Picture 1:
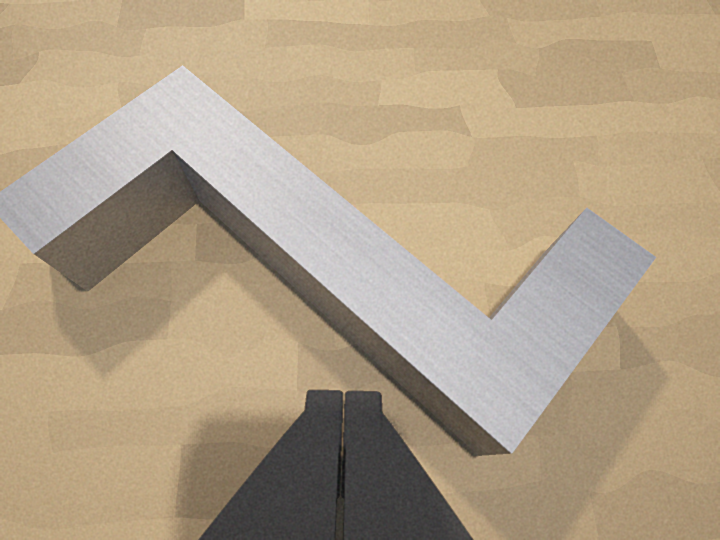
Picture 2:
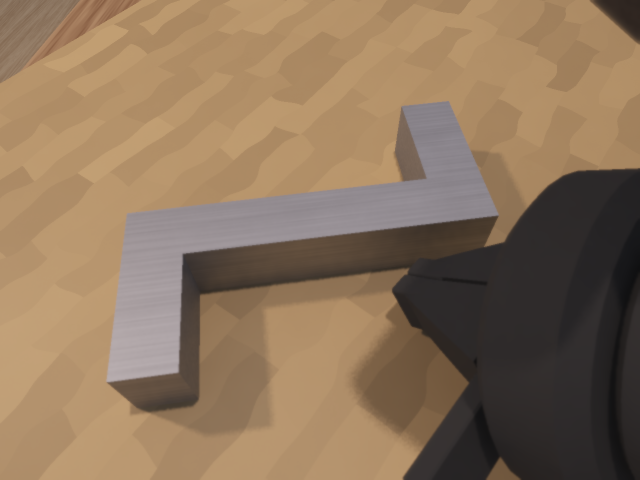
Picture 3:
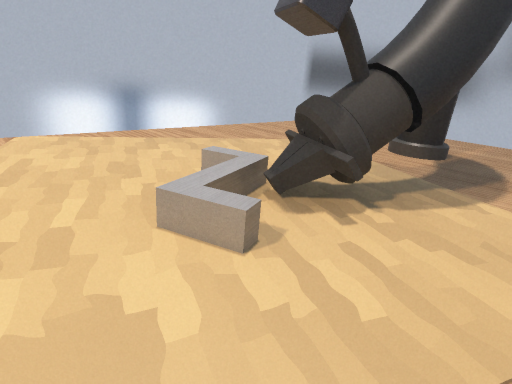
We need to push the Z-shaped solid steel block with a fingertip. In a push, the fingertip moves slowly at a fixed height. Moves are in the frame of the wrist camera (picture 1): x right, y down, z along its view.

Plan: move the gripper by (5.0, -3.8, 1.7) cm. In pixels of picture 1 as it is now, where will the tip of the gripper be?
(524, 261)

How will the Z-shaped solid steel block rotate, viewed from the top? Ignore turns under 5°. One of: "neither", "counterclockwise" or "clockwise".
counterclockwise

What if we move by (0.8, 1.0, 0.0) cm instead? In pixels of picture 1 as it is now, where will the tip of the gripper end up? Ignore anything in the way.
(377, 455)

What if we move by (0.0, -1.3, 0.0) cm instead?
(343, 364)

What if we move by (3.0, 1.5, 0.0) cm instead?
(466, 477)

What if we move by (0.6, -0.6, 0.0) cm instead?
(367, 393)

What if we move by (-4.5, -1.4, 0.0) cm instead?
(159, 358)
